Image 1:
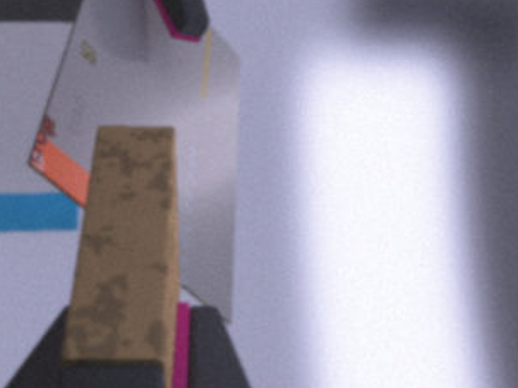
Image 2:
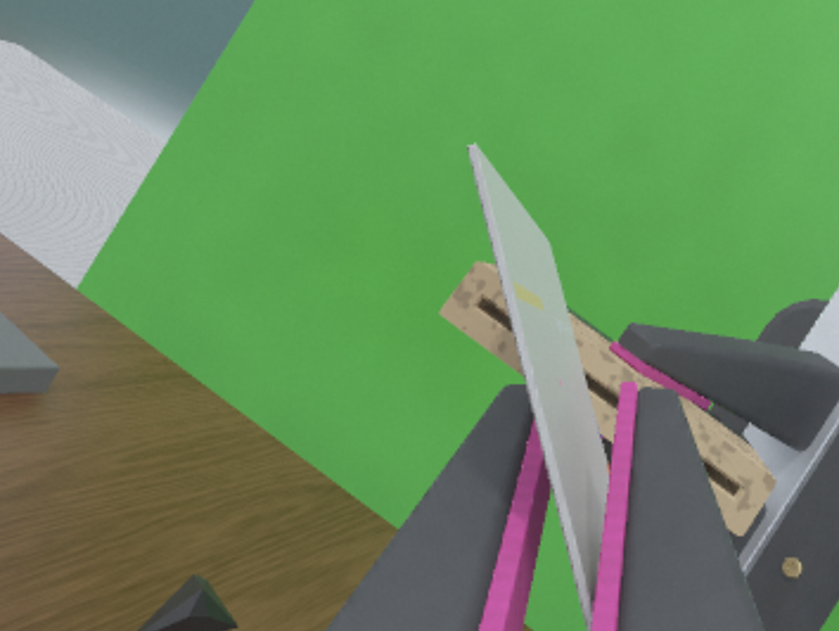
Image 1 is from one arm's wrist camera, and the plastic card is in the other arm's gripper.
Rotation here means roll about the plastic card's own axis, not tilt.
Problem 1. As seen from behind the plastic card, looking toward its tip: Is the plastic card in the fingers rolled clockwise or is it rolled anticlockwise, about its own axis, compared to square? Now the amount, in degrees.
18 degrees anticlockwise

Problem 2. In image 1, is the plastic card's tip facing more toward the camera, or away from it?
toward
